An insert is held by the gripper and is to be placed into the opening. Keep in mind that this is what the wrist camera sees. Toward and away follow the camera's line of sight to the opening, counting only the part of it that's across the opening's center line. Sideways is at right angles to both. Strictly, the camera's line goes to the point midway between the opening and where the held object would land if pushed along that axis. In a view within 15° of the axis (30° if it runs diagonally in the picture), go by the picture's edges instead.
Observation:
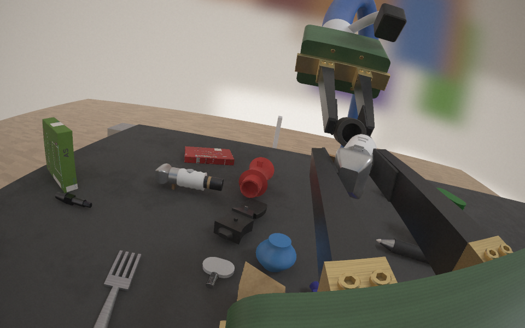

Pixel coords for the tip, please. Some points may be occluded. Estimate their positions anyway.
(364, 143)

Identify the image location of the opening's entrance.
(352, 133)

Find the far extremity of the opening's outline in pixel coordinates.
(360, 138)

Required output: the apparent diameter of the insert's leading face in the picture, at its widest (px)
17 px

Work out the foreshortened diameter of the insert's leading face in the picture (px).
17 px

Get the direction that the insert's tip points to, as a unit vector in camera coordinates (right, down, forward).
[0.47, -0.29, 0.83]

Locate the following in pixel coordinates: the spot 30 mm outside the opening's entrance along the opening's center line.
(361, 138)

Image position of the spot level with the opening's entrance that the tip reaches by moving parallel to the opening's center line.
(361, 141)

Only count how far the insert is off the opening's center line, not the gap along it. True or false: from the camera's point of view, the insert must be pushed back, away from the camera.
False

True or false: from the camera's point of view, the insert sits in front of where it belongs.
False

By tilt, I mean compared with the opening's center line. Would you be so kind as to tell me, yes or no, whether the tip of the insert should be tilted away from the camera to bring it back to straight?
No

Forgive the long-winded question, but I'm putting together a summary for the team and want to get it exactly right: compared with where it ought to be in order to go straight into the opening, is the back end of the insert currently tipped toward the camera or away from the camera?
Toward

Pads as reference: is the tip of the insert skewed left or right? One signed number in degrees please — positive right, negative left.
+27

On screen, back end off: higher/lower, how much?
Lower, 13°

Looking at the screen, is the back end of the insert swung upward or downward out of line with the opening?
downward
